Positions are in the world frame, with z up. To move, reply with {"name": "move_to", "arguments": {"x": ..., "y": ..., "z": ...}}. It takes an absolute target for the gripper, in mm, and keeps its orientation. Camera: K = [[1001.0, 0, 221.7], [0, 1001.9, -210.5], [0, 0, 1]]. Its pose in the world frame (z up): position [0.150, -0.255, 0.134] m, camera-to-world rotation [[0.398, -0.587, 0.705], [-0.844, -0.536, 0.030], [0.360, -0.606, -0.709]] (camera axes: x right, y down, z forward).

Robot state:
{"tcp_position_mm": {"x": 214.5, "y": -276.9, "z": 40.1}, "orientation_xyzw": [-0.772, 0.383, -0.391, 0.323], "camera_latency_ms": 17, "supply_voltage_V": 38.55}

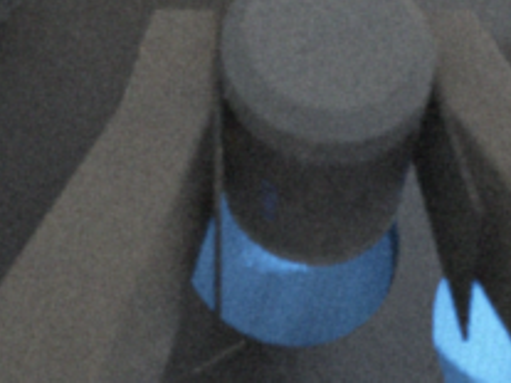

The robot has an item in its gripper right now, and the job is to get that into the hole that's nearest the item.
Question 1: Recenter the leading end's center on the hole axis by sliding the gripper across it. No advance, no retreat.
{"name": "move_to", "arguments": {"x": 217.2, "y": -275.7, "z": 39.7}}

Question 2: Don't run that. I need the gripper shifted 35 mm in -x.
{"name": "move_to", "arguments": {"x": 179.5, "y": -276.9, "z": 40.1}}

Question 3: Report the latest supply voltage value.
38.55 V
